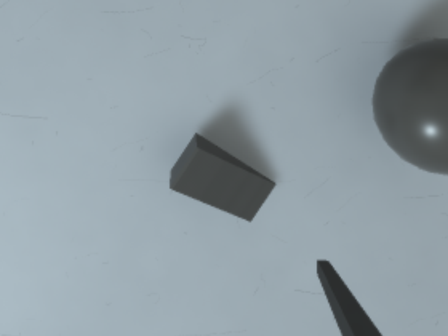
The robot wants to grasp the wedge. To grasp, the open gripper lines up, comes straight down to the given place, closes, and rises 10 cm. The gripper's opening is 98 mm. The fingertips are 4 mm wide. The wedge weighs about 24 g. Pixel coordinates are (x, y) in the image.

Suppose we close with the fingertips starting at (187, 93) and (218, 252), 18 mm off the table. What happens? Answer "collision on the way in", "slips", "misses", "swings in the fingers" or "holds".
slips
